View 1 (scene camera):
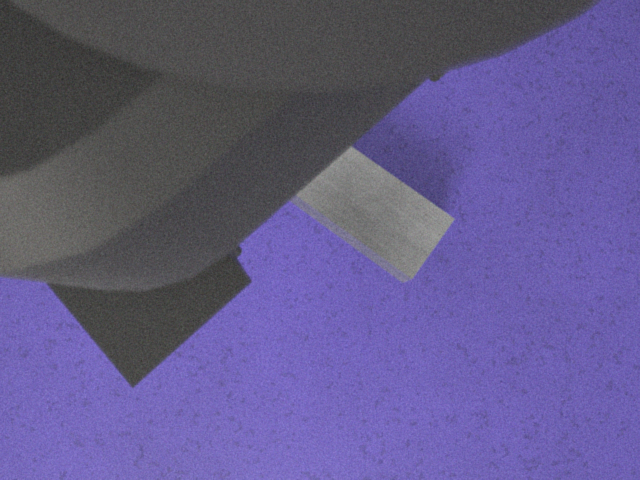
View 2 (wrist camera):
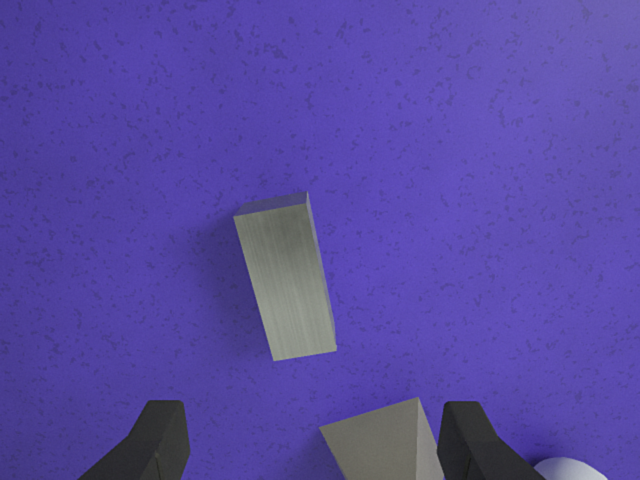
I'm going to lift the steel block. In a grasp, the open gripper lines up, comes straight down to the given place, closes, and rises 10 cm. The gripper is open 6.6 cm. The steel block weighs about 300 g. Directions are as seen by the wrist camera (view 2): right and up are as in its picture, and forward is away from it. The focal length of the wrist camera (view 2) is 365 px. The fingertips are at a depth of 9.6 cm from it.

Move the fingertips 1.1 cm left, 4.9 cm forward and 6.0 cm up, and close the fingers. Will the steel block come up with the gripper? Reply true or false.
true

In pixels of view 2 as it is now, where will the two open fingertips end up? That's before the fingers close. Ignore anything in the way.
(205, 212) and (372, 213)

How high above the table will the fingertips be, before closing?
1.1 cm

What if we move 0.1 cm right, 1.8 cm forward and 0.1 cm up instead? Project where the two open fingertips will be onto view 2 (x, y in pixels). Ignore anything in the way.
(211, 393) and (423, 394)
